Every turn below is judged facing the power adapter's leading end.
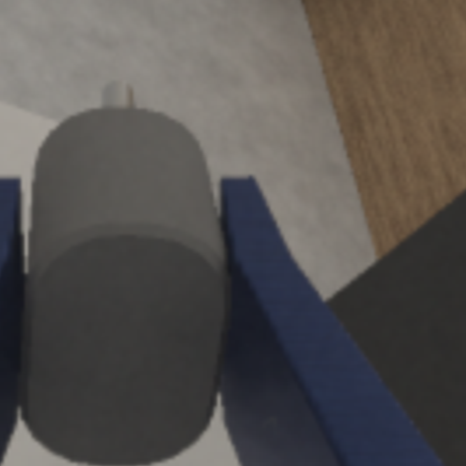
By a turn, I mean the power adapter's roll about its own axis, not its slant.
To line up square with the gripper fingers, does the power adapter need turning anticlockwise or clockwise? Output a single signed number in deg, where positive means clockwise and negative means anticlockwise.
4.9
